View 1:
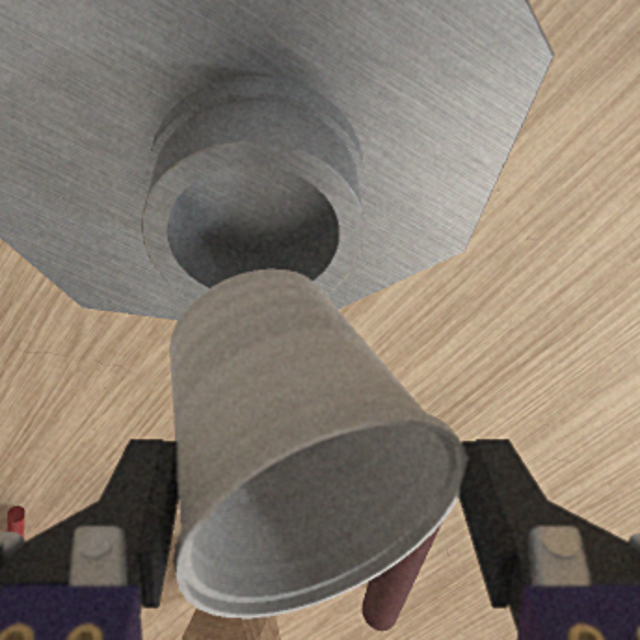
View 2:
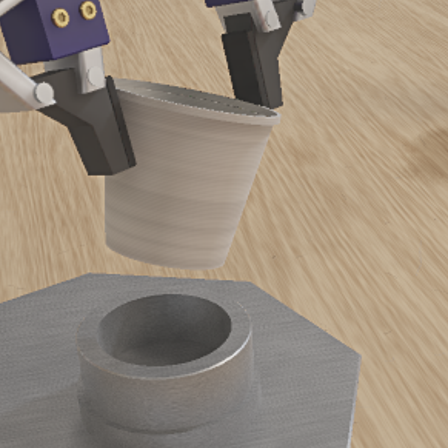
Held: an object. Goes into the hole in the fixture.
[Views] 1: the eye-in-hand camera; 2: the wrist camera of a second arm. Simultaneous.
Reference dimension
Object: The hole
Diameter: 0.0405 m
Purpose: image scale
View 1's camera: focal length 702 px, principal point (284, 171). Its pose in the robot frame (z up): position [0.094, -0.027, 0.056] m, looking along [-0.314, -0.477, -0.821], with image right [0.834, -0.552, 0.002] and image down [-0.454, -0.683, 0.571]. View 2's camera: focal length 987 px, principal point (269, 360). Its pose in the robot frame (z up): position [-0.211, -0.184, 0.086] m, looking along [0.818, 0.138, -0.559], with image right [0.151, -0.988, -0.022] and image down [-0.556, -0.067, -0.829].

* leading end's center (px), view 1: (251, 333)
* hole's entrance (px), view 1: (253, 236)
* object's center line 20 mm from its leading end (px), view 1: (282, 410)
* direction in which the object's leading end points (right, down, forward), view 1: [-0.33, -0.53, 0.78]
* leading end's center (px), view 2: (165, 251)
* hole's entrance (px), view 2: (164, 328)
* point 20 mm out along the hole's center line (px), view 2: (158, 269)
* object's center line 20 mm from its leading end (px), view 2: (177, 181)
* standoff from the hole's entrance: 27 mm
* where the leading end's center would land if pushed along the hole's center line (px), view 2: (172, 331)
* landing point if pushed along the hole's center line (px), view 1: (255, 247)
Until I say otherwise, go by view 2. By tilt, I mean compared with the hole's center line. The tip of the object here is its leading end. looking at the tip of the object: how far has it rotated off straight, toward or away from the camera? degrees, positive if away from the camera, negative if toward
-13°
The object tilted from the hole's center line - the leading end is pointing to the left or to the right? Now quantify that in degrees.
14° left
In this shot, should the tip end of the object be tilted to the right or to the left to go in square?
It should be tilted to the right.
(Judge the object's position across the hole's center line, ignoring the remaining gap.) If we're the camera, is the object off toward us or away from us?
toward us
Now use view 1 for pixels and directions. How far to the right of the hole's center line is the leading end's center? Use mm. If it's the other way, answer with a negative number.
1
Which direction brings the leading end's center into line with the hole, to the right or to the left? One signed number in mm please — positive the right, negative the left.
-1
